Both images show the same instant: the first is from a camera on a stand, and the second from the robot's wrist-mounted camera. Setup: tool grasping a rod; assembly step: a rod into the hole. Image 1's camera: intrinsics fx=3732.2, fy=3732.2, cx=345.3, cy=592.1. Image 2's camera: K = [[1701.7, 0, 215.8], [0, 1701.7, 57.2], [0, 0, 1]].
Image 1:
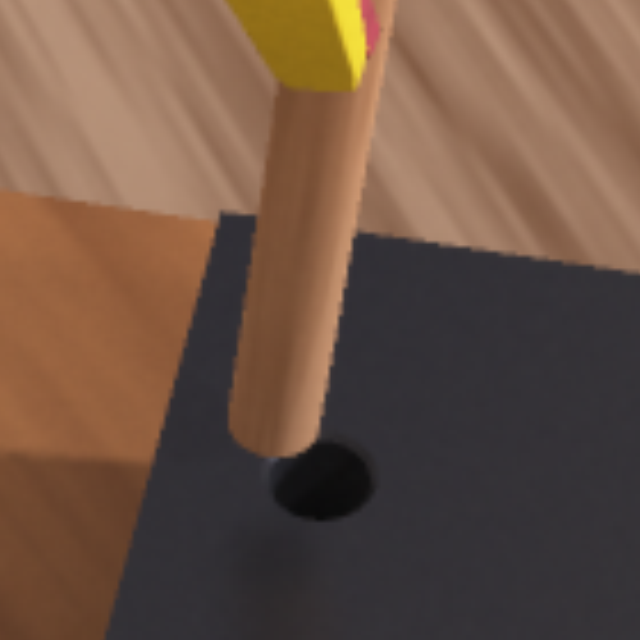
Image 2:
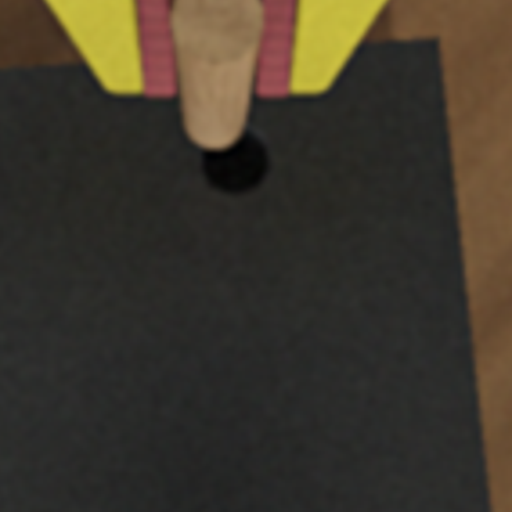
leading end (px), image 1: (273, 421)
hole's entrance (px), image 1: (319, 475)
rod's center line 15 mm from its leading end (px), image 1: (298, 270)
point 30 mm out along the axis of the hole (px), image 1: (327, 160)
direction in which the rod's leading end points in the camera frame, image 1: [-0.12, 0.58, 0.81]
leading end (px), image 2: (214, 117)
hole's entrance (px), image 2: (234, 157)
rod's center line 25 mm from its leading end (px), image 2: (215, 84)
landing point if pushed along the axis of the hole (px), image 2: (213, 132)
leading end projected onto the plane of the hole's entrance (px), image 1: (272, 490)
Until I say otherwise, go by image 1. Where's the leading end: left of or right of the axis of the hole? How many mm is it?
3.1 mm left
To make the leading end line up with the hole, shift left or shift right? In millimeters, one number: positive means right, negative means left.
3.1
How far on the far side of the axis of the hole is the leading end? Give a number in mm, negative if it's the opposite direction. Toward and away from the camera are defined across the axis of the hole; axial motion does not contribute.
-1.4
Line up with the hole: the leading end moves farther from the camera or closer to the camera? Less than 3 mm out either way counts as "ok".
ok
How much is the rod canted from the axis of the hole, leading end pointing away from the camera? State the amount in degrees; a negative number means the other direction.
1.5
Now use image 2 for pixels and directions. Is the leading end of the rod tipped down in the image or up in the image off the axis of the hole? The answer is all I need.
up
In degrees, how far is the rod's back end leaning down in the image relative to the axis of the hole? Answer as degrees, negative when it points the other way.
5.6
